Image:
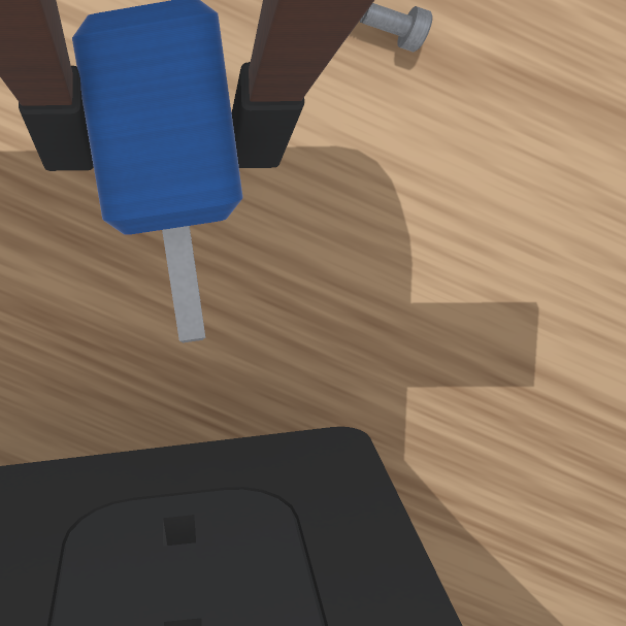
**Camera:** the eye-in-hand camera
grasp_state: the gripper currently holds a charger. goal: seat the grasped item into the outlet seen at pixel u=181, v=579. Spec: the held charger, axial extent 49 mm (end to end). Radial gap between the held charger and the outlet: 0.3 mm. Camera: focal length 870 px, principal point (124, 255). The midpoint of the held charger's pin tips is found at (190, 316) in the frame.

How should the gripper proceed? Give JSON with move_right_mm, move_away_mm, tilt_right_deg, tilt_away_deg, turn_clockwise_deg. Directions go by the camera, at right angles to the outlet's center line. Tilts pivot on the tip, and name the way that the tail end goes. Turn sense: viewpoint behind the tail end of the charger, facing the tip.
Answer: {"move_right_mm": -6.9, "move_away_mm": -41.4, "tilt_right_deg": 1, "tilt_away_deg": -4, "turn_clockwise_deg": 0}

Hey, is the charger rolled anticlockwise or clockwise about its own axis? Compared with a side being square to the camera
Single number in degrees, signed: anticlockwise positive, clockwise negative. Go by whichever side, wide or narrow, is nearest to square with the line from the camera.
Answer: -1

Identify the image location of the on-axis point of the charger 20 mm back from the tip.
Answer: (172, 199)

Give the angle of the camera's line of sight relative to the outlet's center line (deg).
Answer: 54°

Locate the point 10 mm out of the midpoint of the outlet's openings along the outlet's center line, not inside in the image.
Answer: (170, 511)

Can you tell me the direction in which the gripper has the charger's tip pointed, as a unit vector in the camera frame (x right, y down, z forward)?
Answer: [0.16, 0.97, 0.19]

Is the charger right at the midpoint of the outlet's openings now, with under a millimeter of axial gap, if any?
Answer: No

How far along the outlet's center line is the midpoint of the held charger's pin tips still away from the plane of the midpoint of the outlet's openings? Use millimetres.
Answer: 20 mm

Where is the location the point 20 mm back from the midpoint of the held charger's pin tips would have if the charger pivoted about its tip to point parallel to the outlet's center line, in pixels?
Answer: (174, 201)

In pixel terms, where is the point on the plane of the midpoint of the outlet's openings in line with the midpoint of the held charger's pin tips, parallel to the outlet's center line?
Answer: (205, 424)
